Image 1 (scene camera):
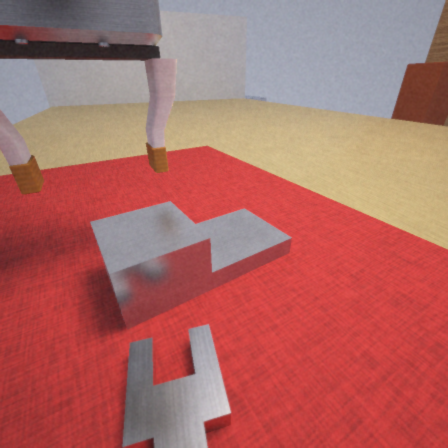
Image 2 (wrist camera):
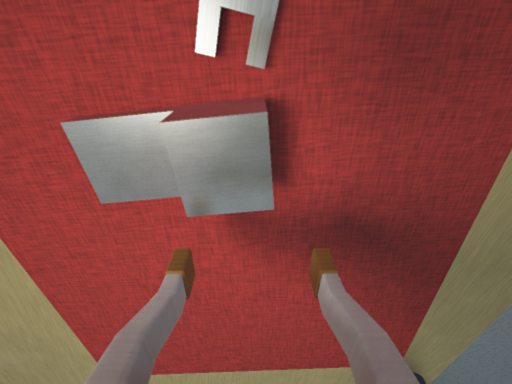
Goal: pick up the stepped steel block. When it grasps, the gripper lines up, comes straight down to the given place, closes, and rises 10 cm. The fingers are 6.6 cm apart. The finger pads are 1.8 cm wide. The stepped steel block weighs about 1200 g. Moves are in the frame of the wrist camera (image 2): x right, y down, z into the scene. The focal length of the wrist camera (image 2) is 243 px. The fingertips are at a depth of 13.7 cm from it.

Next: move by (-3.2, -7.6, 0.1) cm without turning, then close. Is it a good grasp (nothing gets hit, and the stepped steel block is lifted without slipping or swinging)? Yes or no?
No

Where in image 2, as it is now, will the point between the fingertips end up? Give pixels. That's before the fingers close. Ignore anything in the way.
(195, 128)

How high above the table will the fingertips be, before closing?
1.7 cm

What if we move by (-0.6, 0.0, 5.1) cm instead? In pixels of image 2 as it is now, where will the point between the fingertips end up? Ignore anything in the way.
(245, 242)

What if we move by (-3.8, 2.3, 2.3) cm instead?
(195, 286)

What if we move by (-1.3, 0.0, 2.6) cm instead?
(233, 250)

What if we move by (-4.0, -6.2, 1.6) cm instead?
(189, 156)

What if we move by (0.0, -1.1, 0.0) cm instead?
(252, 242)

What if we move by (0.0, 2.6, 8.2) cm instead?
(253, 264)

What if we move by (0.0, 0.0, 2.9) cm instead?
(252, 249)

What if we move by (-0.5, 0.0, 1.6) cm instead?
(244, 254)
